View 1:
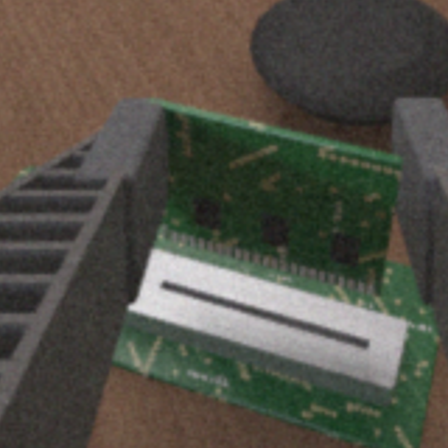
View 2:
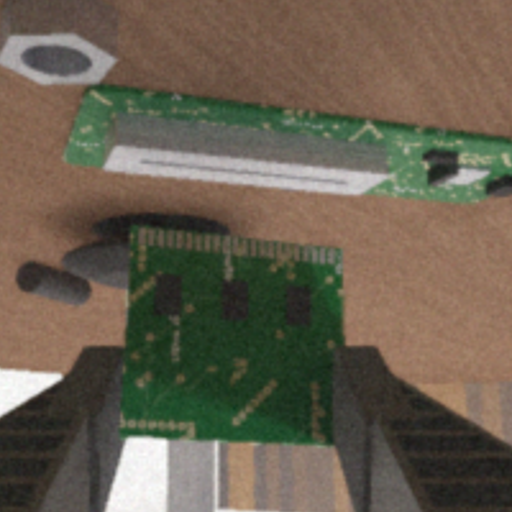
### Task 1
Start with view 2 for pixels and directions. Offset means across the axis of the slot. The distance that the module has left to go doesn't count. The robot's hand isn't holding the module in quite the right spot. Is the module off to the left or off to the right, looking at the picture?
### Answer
It's off to the left.

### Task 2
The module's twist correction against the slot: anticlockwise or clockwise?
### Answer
The twist correction is clockwise.

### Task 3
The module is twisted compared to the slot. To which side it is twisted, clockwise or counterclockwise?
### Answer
Counterclockwise

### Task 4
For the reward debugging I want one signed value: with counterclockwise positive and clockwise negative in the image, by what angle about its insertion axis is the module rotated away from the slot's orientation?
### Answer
2°

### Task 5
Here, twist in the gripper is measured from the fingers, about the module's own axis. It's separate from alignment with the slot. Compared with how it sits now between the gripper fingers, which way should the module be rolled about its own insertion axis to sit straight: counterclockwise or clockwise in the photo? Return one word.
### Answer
counterclockwise

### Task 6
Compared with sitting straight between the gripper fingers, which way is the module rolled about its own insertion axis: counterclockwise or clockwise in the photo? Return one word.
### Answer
clockwise

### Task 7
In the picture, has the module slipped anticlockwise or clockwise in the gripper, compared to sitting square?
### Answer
clockwise

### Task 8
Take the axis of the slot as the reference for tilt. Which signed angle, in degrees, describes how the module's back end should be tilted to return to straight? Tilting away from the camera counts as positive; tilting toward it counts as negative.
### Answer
+5°

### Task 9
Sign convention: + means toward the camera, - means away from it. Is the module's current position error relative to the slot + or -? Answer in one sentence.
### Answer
The error is -.

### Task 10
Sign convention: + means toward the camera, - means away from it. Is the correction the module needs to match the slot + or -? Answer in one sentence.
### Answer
The correction is +.

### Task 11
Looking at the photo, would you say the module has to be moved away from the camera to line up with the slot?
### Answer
No
